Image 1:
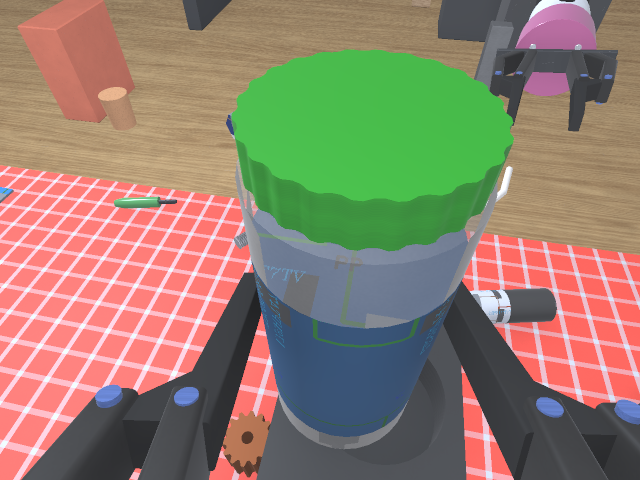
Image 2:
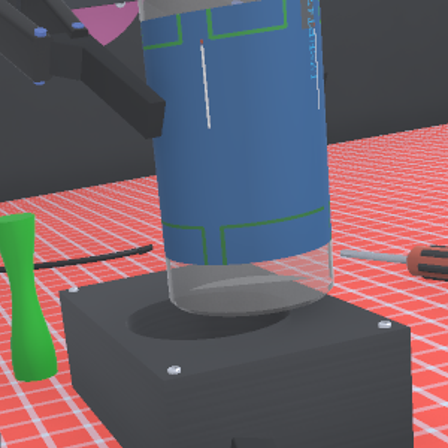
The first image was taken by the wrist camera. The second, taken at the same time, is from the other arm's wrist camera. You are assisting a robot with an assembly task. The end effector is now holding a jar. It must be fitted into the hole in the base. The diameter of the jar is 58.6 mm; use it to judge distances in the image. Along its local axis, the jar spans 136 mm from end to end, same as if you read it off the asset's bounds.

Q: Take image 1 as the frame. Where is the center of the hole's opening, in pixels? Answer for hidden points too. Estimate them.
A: (378, 391)

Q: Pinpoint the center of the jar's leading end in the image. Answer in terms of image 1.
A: (342, 380)

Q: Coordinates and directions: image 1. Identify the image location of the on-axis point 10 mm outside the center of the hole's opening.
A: (381, 382)

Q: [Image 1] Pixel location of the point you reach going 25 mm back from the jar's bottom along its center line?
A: (344, 355)

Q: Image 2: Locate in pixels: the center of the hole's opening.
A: (207, 314)

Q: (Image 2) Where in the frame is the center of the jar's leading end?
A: (250, 294)

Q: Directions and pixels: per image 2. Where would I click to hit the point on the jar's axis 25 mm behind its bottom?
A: (245, 227)

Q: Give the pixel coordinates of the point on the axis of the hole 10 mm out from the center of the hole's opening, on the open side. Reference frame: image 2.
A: (204, 287)

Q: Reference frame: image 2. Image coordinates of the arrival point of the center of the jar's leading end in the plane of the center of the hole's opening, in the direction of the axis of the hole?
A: (251, 305)

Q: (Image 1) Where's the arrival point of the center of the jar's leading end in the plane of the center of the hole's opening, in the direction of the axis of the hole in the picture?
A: (341, 383)

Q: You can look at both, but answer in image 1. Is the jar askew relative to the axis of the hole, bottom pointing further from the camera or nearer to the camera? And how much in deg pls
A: 0°

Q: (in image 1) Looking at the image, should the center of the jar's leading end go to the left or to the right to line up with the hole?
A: right

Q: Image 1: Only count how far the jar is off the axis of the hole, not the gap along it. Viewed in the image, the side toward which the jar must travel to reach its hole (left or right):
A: Right
